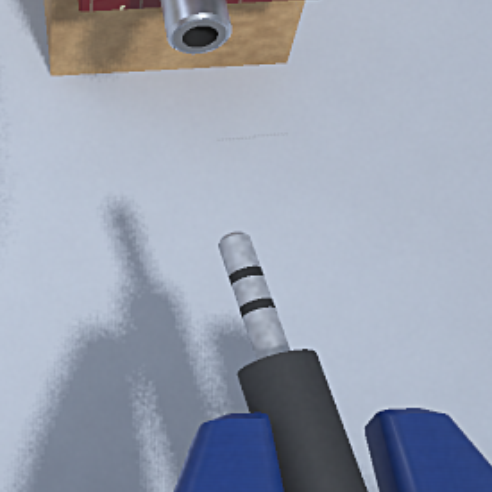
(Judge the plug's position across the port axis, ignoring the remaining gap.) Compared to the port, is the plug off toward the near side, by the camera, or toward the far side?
Toward the far side, 4 mm.
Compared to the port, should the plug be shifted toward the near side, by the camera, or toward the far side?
Toward the near side, 4 mm.
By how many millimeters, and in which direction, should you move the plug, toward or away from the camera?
4 mm toward the camera
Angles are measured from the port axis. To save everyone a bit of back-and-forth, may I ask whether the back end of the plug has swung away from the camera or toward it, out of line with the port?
Away
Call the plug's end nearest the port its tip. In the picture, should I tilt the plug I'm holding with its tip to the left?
No
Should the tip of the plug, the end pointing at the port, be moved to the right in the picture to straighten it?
Yes
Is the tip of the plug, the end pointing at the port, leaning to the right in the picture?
No
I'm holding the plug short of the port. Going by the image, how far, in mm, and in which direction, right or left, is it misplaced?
1 mm, left
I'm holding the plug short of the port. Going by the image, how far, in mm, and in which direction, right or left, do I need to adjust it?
1 mm, right
